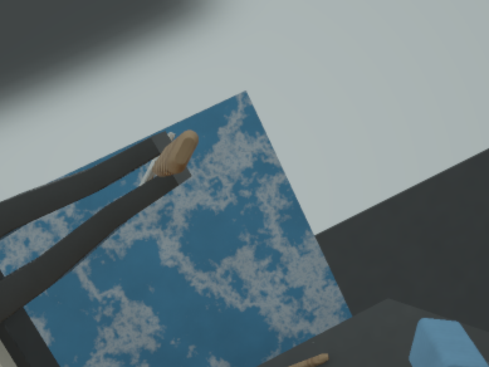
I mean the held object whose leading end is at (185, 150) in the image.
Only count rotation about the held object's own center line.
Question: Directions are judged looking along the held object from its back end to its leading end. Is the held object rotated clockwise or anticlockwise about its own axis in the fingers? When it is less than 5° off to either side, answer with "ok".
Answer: clockwise
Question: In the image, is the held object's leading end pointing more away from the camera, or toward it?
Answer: toward
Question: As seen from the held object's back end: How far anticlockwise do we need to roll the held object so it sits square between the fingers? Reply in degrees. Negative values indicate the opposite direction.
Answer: 31.9
